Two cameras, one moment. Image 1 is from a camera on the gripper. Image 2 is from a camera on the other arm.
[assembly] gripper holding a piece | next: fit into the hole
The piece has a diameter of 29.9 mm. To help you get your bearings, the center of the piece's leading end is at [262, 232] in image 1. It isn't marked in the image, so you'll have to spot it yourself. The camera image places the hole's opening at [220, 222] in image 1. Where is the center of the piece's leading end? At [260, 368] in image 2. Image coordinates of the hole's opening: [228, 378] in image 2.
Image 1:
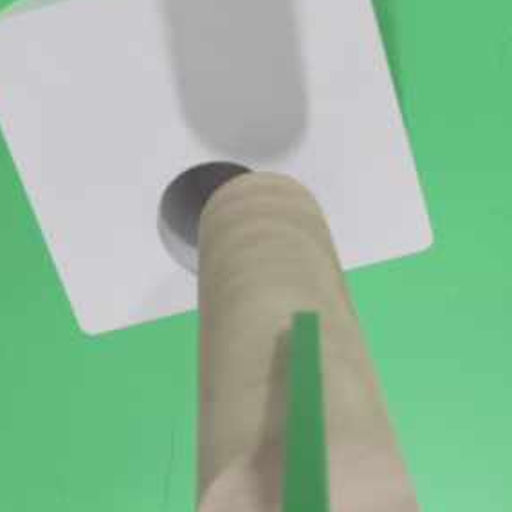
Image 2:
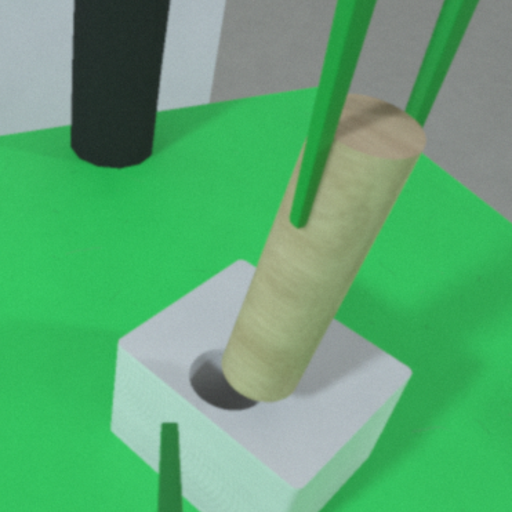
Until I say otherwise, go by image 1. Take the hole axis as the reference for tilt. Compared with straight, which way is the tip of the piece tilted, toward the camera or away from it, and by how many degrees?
Away from the camera, 2°
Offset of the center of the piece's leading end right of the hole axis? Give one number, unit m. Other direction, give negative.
0.0104
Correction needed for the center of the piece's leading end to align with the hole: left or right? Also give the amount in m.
0.0104 m left
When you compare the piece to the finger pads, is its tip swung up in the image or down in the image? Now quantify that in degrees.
1° down
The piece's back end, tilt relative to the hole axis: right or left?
right
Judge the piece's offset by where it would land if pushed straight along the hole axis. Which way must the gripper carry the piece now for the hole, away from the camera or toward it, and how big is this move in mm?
Away from the camera, 5.6 mm.
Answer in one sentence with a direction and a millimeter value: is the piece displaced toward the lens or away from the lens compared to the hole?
It is displaced 5.6 mm toward the lens.
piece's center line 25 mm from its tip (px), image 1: [269, 275]
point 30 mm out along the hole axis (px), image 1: [210, 273]
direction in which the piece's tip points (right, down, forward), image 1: [-0.06, -0.31, 0.95]
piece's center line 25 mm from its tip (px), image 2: [279, 326]
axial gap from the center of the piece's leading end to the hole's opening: 0.0158 m
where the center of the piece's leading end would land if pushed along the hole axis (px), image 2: [252, 395]
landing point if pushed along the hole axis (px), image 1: [265, 207]
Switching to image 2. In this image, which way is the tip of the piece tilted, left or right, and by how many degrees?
Left, 5 degrees
